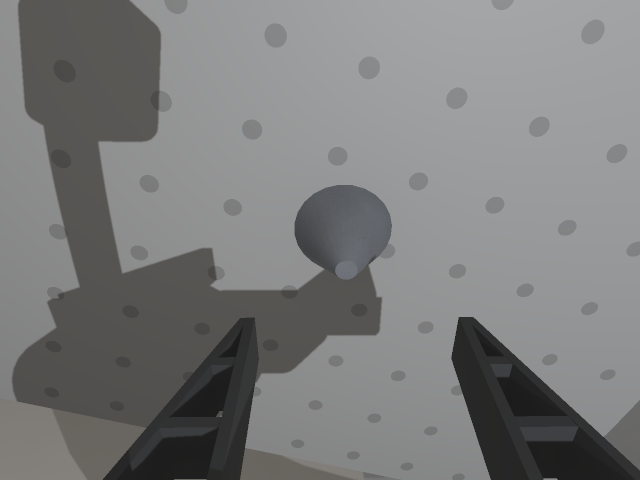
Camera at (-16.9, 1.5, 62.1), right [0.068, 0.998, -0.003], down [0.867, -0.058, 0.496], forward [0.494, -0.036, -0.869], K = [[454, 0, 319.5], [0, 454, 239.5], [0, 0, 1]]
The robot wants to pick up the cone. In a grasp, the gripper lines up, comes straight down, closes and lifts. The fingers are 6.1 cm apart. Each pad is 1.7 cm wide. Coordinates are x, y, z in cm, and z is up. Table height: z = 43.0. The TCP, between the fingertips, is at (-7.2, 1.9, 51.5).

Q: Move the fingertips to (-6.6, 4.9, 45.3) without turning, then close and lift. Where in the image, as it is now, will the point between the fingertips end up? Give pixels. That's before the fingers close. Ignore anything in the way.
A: (414, 247)

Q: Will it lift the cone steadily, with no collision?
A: No

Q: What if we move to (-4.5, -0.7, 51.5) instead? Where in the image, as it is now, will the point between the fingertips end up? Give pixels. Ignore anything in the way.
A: (281, 403)

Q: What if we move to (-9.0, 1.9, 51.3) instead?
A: (353, 289)

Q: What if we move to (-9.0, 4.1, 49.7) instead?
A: (417, 255)

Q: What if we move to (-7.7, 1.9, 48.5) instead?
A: (349, 272)
